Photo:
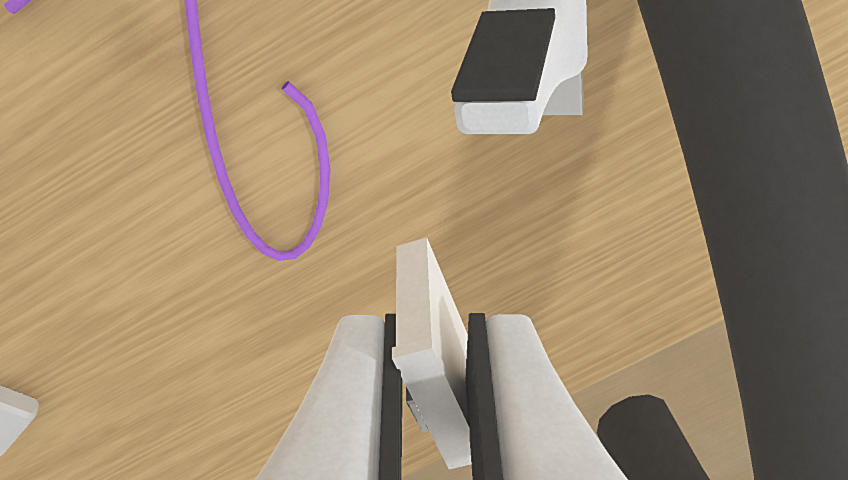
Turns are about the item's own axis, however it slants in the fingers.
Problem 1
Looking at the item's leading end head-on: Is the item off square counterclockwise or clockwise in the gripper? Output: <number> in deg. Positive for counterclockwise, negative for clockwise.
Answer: -19

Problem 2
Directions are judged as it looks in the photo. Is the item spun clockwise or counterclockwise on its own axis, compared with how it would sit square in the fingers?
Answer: Counterclockwise

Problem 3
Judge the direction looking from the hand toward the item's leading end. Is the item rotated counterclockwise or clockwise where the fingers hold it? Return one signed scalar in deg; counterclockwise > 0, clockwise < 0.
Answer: 19
